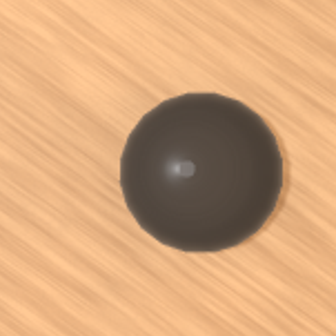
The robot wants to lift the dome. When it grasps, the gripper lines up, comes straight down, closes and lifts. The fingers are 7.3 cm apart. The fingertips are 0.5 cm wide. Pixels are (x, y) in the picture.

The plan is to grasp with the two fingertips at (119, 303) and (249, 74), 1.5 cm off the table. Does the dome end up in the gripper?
No.
